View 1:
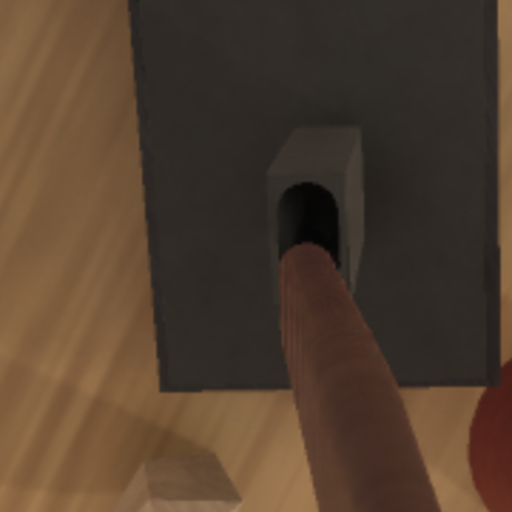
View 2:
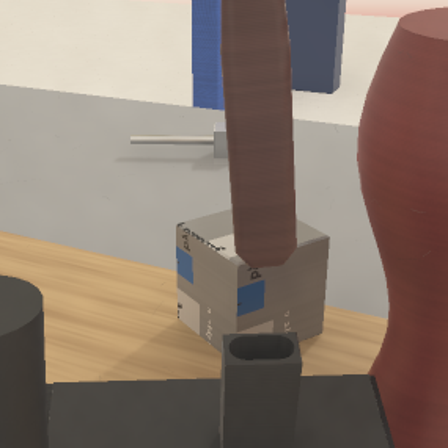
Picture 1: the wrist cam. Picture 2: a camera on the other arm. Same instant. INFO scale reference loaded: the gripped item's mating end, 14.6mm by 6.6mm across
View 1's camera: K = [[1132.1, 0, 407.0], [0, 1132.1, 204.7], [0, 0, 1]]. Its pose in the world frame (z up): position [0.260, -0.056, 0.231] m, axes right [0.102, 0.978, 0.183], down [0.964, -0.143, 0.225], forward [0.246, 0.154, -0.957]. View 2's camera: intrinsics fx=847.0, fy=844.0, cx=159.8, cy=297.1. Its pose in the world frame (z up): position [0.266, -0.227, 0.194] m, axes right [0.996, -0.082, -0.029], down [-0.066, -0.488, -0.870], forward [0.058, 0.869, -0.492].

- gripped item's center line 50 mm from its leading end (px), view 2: (255, 54)
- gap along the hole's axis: 0.026 m
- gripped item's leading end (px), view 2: (266, 263)
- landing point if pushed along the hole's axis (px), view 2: (261, 341)
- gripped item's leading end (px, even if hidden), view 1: (305, 296)
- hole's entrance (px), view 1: (308, 239)
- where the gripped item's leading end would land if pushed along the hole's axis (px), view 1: (323, 240)
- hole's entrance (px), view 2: (261, 347)
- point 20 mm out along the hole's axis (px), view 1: (293, 281)
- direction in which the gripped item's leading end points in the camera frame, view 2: [0.11, 0.86, 0.50]
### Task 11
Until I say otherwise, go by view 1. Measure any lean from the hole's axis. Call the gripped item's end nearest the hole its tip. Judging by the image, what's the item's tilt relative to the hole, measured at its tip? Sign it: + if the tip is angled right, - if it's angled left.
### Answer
-8.1°
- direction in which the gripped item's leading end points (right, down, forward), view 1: [-0.17, -0.15, 0.98]
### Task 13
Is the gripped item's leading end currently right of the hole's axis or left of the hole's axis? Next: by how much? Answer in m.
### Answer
right, 0.002 m
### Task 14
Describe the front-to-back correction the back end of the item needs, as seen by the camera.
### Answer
Leaning away from the camera
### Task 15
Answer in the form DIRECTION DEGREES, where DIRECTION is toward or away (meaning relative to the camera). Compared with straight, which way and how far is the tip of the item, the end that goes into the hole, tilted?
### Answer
away 8.2
